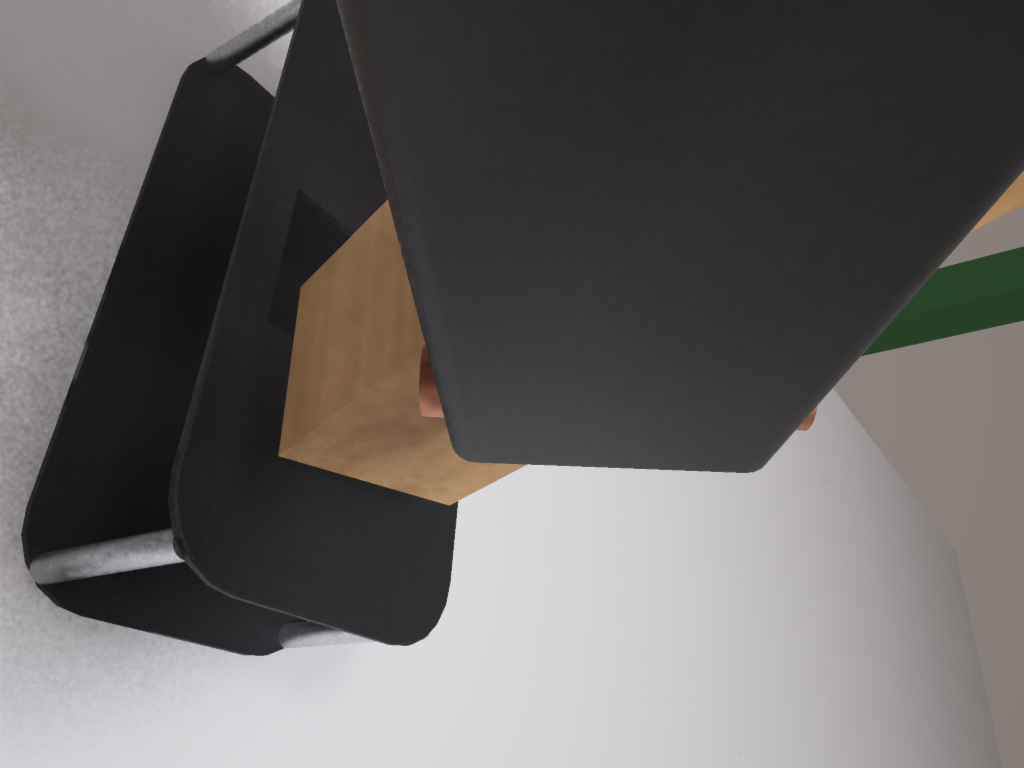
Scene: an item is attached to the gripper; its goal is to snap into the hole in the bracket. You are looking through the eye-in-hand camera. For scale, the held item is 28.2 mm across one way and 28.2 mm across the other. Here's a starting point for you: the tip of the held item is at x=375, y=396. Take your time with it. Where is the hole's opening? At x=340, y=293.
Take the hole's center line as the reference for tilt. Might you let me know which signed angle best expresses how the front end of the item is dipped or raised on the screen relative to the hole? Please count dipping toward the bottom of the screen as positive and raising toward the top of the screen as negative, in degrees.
+15°

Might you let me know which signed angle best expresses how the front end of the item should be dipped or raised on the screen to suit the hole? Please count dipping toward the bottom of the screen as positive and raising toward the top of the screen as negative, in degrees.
-15°

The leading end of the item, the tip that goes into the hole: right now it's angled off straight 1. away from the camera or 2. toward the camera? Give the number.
1

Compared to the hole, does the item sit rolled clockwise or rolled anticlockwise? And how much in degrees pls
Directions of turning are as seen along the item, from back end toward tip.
1° anticlockwise

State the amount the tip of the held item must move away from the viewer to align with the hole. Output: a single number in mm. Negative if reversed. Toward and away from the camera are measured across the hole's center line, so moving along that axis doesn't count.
23.4

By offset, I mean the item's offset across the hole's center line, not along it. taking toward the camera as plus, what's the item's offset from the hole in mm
+23.4 mm
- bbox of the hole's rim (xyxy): [266, 188, 399, 393]
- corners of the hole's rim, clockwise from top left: x=298, y=188, x=399, y=271, x=380, y=393, x=266, y=320
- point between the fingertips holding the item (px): x=577, y=288
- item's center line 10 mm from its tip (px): x=413, y=369
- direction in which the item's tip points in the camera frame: [-0.65, 0.41, 0.64]
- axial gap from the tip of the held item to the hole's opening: 19.2 mm
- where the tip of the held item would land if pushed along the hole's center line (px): x=286, y=421
